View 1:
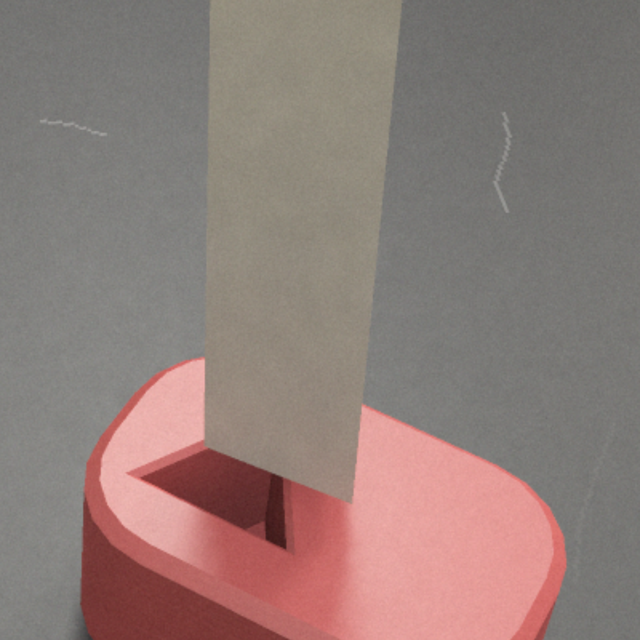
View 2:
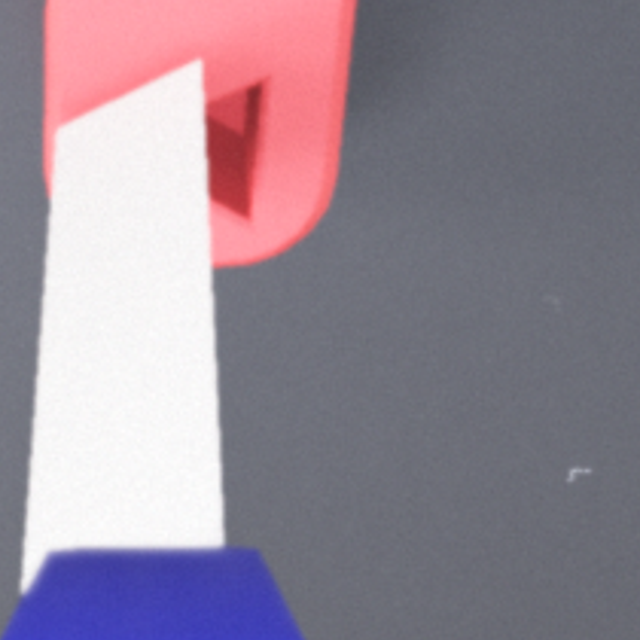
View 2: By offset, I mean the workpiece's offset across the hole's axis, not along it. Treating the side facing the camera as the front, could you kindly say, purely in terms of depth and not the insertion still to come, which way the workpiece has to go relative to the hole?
Toward the back
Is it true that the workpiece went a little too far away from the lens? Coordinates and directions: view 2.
No
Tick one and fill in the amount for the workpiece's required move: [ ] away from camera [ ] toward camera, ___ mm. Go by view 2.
Away from camera, 4.4 mm
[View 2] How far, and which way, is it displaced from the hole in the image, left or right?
6.1 mm left
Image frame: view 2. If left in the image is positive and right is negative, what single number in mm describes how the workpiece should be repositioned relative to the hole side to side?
-6.1 mm
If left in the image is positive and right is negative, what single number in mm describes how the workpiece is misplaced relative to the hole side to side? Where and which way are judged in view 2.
+6.1 mm
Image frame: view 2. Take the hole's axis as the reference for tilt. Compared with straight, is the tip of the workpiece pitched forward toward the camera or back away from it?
The tip is pitched forward toward the camera.
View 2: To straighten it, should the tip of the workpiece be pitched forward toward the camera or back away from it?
The tip should be pitched back away from the camera.
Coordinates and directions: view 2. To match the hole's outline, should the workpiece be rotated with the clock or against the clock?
with
